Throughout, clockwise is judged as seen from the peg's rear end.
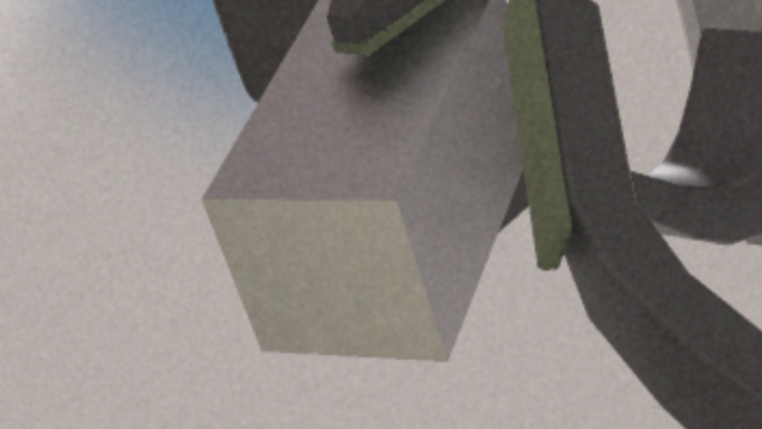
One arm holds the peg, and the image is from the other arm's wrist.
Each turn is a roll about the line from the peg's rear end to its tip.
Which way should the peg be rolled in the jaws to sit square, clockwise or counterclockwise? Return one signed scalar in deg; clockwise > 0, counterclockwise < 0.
4
